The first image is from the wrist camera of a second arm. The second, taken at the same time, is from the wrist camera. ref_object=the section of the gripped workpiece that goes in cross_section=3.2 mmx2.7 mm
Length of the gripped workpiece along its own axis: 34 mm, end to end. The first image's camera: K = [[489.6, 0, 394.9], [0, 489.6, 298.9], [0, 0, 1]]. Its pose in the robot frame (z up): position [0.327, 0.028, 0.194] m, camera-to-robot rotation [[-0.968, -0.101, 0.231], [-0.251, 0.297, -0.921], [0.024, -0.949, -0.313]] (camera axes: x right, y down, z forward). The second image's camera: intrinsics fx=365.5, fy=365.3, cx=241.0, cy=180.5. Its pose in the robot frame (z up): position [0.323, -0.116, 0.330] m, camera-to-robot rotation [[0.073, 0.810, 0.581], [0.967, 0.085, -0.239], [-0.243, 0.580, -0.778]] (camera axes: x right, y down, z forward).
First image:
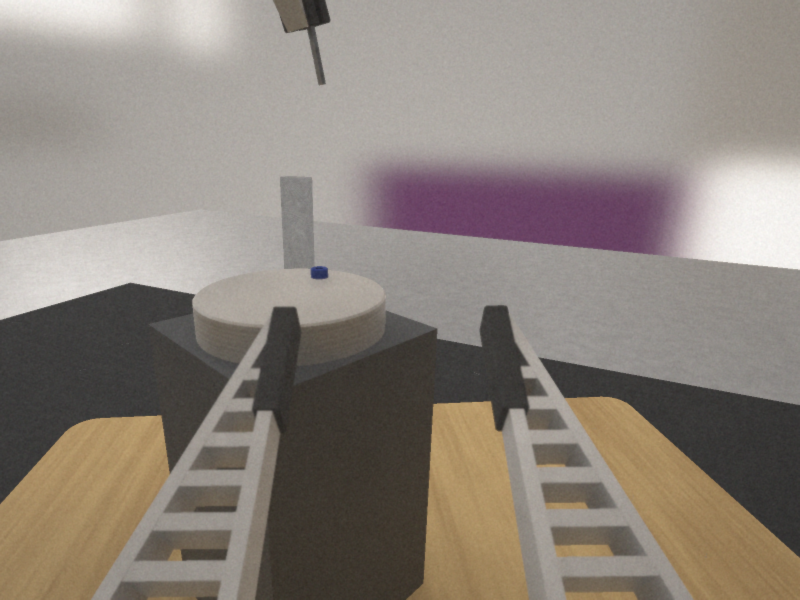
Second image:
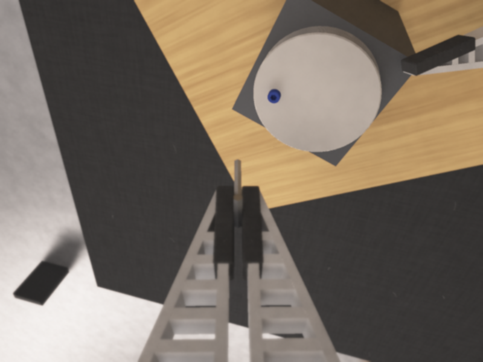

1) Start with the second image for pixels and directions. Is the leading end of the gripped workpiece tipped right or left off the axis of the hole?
Left

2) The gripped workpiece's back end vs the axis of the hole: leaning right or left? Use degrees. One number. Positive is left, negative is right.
-15

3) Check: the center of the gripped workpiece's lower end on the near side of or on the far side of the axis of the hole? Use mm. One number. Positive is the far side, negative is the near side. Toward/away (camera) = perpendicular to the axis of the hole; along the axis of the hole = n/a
-0.8

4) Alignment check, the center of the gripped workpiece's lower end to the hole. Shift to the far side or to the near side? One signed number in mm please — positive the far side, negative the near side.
0.8
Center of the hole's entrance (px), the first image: (319, 268)
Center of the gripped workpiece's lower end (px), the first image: (322, 84)
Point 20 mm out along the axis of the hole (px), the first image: (318, 218)
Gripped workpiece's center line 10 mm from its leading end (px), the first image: (316, 54)
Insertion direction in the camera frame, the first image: [-0.02, 0.95, 0.31]
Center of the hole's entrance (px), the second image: (273, 97)
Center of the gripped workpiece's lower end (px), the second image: (237, 161)
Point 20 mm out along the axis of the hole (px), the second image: (266, 113)
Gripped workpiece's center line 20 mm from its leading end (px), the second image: (237, 196)
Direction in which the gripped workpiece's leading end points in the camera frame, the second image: [-0.01, -0.66, 0.75]
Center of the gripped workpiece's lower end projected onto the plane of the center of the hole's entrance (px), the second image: (269, 94)
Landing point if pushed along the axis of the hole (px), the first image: (325, 267)
